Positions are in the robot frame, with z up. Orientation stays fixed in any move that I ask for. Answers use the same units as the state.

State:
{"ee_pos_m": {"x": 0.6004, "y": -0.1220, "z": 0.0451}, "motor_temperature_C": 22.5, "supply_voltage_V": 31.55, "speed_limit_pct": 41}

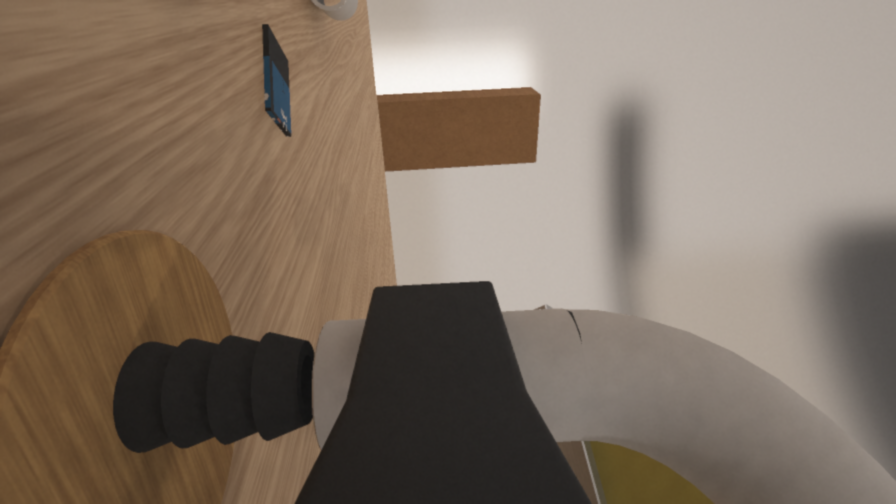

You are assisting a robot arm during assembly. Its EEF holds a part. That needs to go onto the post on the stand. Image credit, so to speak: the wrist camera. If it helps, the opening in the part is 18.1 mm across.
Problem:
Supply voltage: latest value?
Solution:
31.55 V
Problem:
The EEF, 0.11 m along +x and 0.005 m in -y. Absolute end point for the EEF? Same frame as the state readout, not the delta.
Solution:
{"x": 0.7104, "y": -0.1270, "z": 0.0451}
